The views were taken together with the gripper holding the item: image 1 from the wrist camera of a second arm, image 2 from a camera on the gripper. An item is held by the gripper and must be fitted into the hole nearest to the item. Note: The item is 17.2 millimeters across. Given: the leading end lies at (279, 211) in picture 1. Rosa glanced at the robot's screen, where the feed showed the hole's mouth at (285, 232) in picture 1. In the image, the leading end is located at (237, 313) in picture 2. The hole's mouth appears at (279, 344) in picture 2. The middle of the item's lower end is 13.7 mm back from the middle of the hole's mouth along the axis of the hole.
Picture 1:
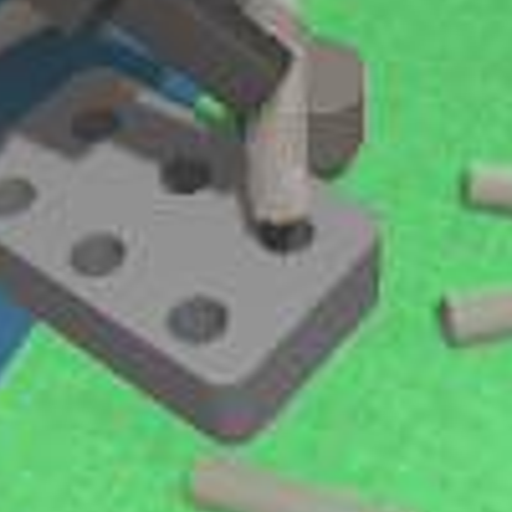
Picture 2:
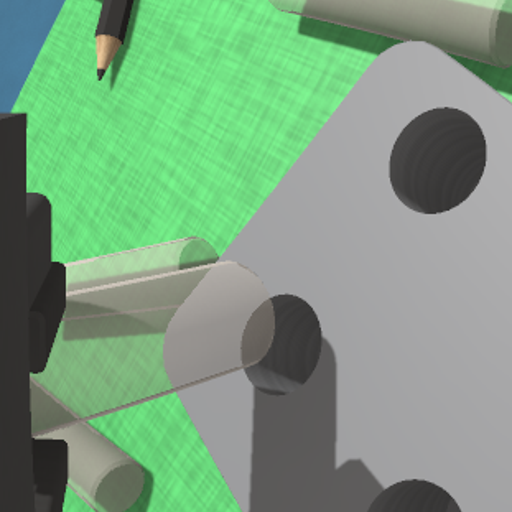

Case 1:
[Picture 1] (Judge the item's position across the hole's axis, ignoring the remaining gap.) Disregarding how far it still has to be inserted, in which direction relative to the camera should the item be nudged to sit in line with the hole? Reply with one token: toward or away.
away

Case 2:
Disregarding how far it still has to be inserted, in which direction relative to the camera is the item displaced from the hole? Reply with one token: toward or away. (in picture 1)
toward

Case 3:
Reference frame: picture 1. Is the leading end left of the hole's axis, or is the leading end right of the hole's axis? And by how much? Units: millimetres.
left, 1.4 mm

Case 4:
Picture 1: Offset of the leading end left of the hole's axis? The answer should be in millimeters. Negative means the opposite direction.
+1.4

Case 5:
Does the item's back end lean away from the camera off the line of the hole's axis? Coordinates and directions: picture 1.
yes
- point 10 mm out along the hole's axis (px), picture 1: (284, 210)
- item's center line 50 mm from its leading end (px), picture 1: (272, 52)
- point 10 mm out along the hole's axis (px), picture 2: (242, 336)
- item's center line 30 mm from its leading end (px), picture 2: (84, 354)
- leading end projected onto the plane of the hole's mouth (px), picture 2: (289, 325)
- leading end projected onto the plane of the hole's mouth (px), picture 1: (281, 241)
